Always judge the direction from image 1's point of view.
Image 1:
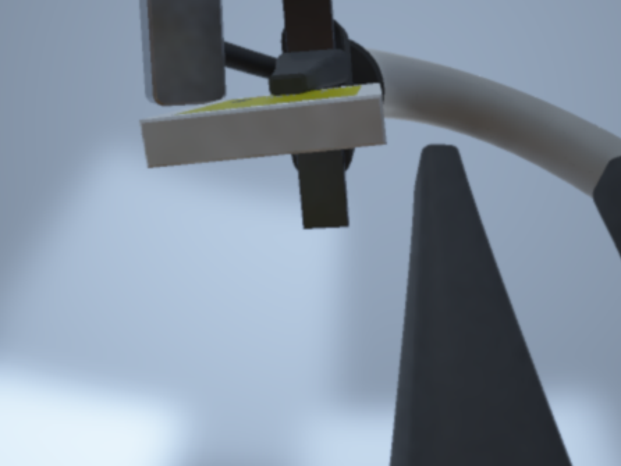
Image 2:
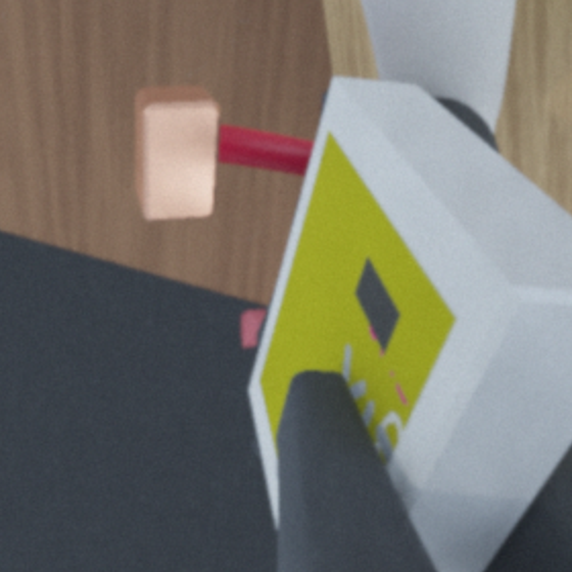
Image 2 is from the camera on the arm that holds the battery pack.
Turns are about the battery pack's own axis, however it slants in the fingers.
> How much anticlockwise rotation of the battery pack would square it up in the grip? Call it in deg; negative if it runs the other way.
-2.1
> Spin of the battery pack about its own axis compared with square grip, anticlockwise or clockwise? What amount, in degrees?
Anticlockwise, 2.1°
